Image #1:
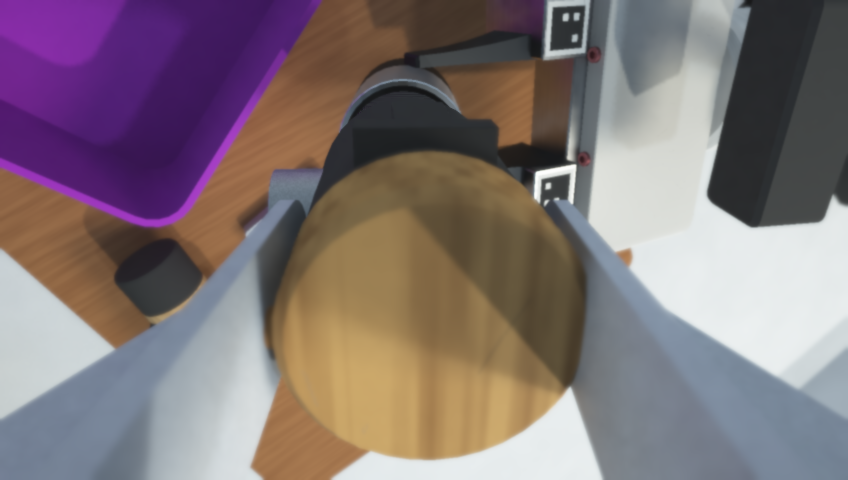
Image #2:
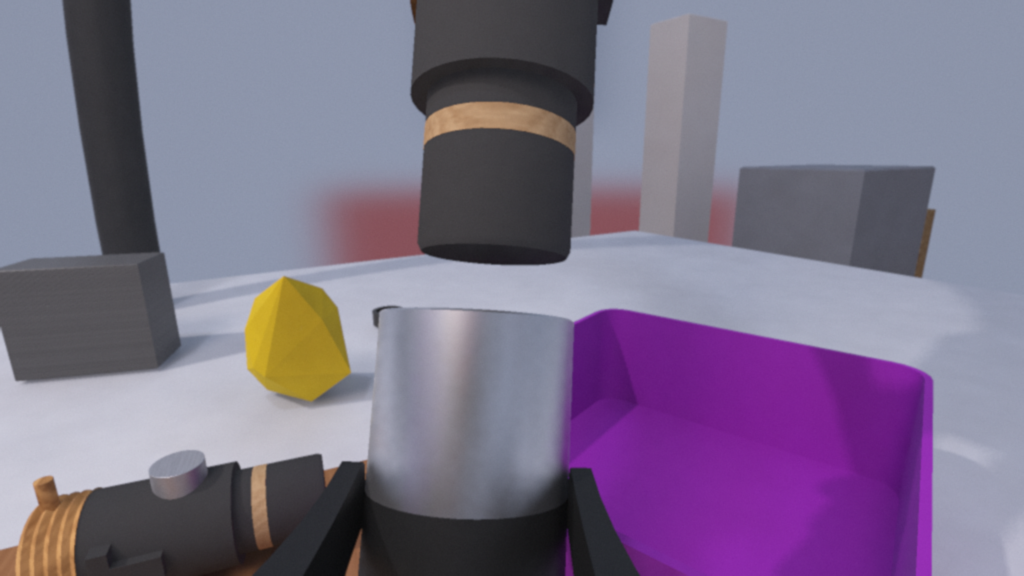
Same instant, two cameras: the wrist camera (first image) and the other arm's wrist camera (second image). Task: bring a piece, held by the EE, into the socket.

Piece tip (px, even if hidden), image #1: [403, 149]
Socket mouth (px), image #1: [403, 146]
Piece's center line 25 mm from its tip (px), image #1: [409, 180]
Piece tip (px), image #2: [493, 256]
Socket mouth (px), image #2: [477, 317]
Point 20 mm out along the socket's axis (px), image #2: [484, 208]
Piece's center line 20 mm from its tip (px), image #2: [499, 148]
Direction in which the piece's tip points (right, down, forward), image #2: [-0.05, 1.00, -0.08]
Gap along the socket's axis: 11 mm
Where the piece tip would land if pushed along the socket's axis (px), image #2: [490, 317]
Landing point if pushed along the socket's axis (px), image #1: [404, 138]
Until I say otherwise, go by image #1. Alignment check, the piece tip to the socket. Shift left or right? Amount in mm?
0 mm
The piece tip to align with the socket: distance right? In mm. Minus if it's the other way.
0
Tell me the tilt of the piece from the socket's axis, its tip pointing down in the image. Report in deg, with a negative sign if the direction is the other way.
0
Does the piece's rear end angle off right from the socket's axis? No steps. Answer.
Yes
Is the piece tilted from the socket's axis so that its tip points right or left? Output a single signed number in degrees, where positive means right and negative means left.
-3
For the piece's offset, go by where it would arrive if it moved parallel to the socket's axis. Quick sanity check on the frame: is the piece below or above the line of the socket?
Above
